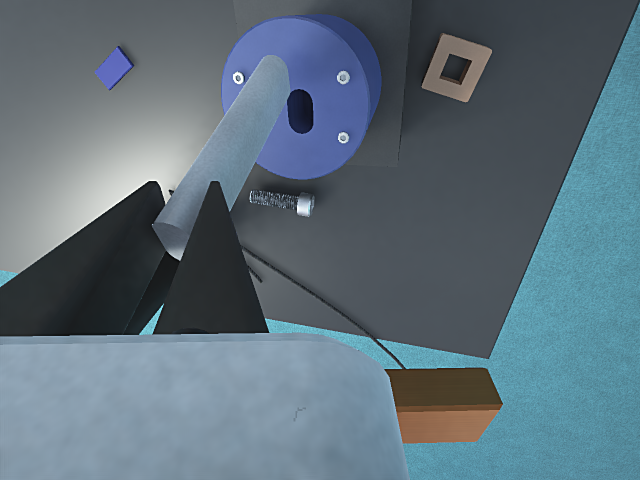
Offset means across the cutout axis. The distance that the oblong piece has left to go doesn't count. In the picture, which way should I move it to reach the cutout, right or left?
right

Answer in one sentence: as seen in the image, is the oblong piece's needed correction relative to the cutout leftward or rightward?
Its needed correction is rightward.

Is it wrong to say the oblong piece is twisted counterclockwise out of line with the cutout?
Yes

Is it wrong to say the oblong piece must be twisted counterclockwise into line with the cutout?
No

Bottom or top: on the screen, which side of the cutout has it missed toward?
top

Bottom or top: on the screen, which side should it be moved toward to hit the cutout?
bottom

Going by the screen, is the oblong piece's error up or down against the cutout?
The error is up on the screen.

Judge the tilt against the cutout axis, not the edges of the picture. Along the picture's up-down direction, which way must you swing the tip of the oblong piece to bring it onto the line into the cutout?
Downward

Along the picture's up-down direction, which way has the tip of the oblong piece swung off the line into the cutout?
Upward

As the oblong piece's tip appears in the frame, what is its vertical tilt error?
Tip tilted up
